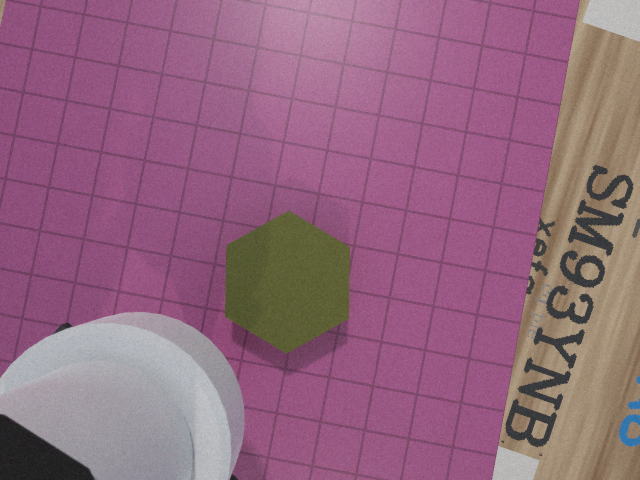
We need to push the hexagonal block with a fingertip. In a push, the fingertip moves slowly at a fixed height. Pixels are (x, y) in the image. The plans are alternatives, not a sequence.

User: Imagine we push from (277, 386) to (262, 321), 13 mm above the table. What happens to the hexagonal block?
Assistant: It slides, and turns clockwise by about 10° (seen from above).

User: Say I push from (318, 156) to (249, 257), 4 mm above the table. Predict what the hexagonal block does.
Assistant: It slides, and turns counterclockwise by about 35° (seen from above).

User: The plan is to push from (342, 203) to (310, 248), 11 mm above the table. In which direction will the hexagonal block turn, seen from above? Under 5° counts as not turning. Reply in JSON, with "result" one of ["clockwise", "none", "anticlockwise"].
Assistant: {"result": "none"}
